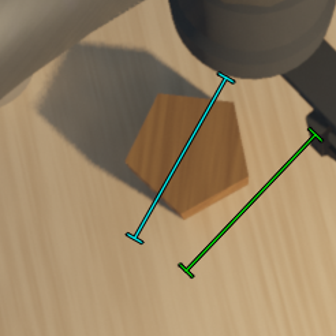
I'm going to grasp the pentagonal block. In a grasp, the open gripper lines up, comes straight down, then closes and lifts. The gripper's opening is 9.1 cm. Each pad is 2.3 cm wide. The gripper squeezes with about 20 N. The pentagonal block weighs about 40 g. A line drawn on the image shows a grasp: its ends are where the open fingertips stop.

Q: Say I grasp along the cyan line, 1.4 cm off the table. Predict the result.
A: It's held firmly, and lifts cleanly.
